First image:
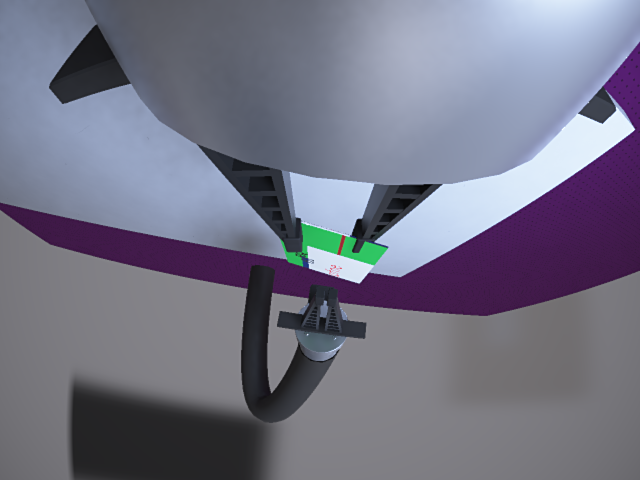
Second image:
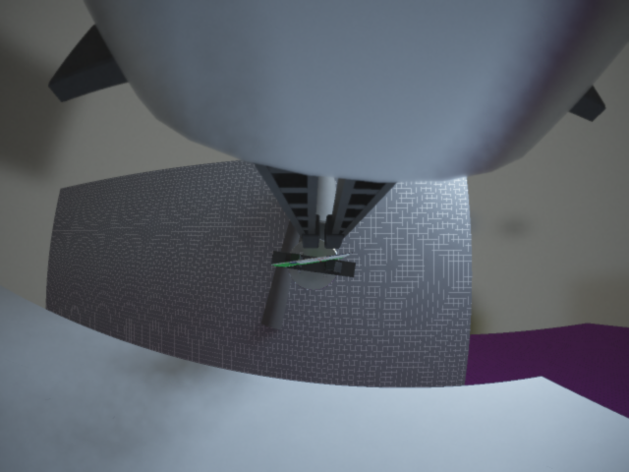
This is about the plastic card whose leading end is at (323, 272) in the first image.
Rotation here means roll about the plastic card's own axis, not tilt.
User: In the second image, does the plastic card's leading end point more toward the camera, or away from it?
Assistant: Toward

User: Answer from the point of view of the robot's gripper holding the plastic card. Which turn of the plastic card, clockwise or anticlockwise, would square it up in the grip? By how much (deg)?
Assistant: 17° anticlockwise
